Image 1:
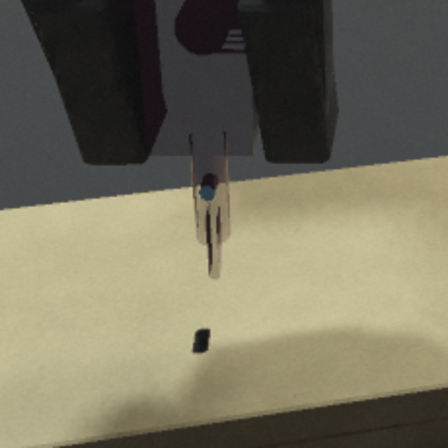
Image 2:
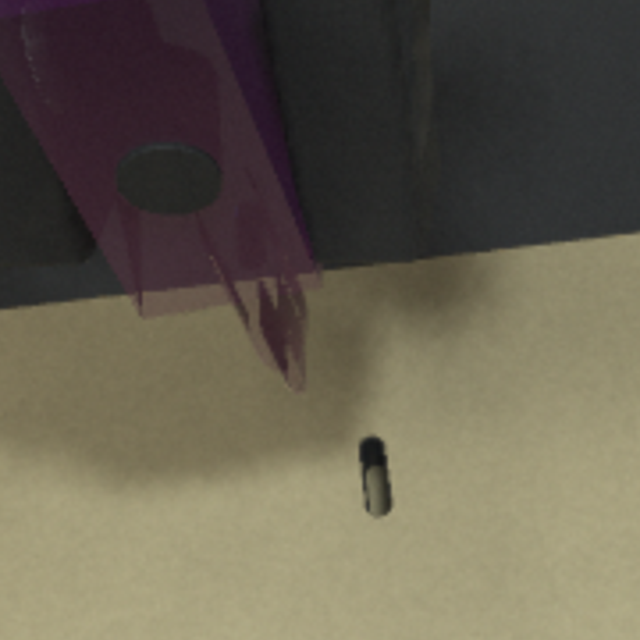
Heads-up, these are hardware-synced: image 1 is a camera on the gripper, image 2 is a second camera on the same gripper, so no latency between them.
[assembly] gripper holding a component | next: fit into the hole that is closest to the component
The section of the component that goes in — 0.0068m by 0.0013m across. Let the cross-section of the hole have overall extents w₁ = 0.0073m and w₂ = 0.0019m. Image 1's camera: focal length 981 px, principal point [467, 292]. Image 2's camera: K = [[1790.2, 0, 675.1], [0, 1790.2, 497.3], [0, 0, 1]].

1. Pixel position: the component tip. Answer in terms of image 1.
[216, 268]
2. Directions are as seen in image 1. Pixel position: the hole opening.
[201, 340]
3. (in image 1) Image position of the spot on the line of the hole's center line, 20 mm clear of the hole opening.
[172, 204]
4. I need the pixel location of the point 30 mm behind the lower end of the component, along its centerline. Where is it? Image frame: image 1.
[201, 34]
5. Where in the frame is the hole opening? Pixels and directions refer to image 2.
[375, 475]
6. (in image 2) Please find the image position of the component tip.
[297, 358]
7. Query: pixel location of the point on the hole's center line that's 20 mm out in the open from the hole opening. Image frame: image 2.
[347, 334]
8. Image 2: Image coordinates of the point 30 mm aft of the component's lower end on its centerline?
[169, 84]
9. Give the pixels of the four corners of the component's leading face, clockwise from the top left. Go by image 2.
[286, 324], [303, 321], [308, 393], [290, 396]
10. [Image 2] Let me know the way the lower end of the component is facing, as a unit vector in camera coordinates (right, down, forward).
[0.07, 0.49, 0.87]
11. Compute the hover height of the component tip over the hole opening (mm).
12 mm
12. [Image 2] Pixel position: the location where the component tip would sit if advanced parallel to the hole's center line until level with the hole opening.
[317, 441]
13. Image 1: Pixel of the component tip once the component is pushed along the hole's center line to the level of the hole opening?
[232, 349]
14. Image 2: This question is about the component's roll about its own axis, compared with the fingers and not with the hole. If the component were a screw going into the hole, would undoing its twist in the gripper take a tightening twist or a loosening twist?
It would take a tightening twist of 9 degrees.
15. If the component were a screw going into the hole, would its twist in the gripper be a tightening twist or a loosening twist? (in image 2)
It would be a loosening twist of 9 degrees.
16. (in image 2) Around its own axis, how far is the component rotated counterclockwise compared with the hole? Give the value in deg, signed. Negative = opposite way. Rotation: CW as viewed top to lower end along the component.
-1
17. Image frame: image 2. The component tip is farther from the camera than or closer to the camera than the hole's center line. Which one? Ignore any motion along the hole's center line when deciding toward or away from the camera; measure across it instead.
Farther
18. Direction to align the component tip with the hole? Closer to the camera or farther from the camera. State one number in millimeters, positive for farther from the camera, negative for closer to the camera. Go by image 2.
-4
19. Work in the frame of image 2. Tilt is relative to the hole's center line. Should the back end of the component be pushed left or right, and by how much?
Right, 7°
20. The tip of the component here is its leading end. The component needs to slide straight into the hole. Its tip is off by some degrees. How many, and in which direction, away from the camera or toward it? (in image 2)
2 degrees, toward the camera.
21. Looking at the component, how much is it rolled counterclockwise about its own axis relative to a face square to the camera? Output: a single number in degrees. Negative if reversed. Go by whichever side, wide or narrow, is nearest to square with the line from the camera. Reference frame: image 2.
-17
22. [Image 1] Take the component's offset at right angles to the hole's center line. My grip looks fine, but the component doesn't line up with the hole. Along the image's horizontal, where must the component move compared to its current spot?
To the left of it.
